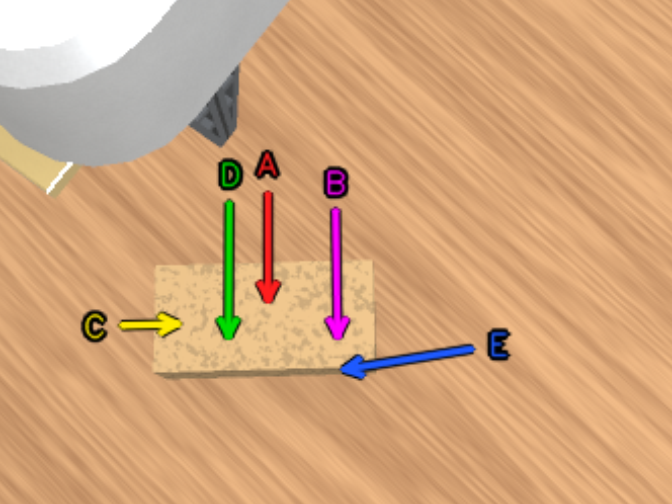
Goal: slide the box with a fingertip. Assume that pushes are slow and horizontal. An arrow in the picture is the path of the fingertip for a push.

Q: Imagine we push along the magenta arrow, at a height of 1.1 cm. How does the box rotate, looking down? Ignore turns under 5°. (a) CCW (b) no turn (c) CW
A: c
